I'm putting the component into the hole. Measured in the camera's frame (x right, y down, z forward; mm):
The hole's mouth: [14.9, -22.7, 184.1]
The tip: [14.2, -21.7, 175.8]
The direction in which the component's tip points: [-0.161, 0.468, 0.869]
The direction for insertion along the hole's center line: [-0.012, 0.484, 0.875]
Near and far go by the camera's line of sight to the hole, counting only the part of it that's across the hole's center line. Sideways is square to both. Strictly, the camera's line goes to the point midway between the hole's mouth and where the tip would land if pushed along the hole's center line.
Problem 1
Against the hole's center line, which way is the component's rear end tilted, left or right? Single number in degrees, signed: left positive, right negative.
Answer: -9
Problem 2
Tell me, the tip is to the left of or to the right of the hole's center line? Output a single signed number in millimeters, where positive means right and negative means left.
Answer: 0
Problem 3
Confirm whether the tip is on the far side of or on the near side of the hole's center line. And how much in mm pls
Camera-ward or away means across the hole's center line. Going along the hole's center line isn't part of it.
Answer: 5 mm to the near side
